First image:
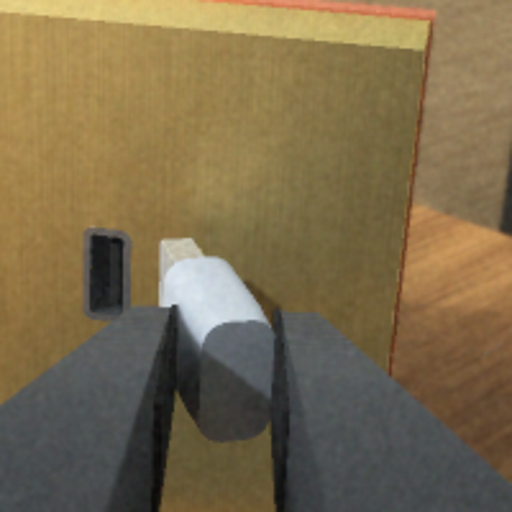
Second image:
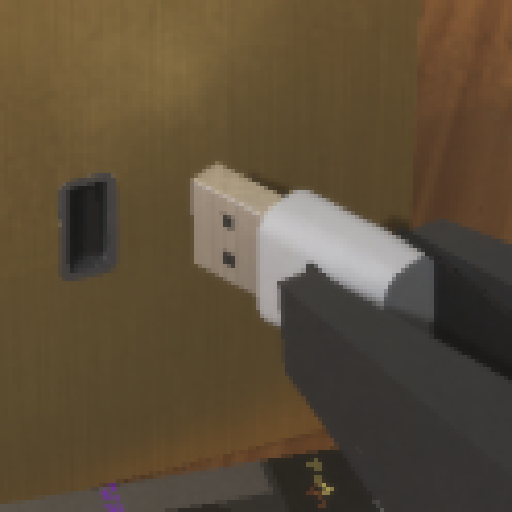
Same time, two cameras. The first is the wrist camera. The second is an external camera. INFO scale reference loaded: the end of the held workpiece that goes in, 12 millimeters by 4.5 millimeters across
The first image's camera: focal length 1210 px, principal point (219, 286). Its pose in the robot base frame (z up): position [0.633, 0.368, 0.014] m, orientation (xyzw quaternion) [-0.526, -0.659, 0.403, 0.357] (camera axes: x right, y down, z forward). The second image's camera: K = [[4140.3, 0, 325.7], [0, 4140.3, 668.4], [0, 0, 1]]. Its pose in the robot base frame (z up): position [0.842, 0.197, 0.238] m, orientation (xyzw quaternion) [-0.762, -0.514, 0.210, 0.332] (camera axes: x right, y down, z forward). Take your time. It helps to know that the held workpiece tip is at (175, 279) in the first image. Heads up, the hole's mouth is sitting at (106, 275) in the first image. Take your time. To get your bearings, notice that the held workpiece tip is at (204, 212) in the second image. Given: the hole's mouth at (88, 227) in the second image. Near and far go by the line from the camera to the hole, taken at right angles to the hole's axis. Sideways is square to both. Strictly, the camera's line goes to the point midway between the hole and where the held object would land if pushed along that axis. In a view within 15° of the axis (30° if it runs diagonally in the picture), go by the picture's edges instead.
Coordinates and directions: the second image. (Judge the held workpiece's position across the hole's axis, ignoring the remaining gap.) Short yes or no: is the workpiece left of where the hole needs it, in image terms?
No
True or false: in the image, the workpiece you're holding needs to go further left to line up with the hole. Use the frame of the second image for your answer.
True
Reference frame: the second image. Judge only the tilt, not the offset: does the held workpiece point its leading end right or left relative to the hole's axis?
Left
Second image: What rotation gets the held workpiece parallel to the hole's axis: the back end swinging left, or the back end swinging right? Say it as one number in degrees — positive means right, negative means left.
-25
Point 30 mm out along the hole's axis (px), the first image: (39, 372)
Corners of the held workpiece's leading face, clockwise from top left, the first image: (160, 239), (192, 237), (189, 318), (157, 320)
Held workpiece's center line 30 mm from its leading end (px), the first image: (234, 379)
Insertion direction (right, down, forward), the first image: [0.19, -0.40, 0.89]
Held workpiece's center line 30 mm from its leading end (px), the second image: (402, 316)
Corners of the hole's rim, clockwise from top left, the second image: (66, 188), (107, 179), (108, 264), (69, 274)
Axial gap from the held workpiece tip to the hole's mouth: 7 mm
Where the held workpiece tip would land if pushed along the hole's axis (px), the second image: (182, 176)
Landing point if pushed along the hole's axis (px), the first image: (186, 258)
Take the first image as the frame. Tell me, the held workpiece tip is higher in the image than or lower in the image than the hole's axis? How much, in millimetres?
Higher, 4 mm
